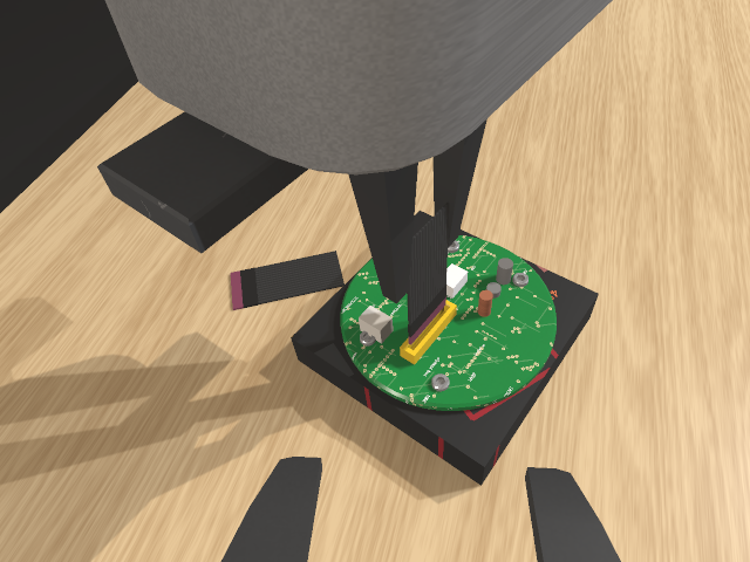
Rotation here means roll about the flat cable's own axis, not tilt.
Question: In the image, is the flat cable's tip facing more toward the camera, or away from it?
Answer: Away
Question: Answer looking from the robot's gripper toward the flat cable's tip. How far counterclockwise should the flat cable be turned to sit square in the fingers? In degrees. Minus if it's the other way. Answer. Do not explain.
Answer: 0
